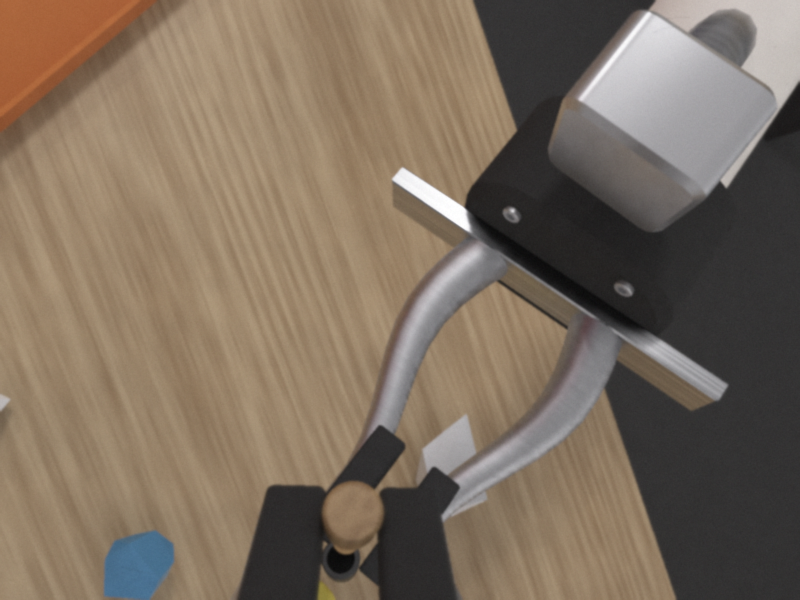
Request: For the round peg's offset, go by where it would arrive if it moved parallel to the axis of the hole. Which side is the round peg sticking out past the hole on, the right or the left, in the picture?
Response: right
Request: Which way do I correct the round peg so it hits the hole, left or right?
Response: left
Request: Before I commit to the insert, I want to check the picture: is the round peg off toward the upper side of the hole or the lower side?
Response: It's off toward the upper side in the picture.
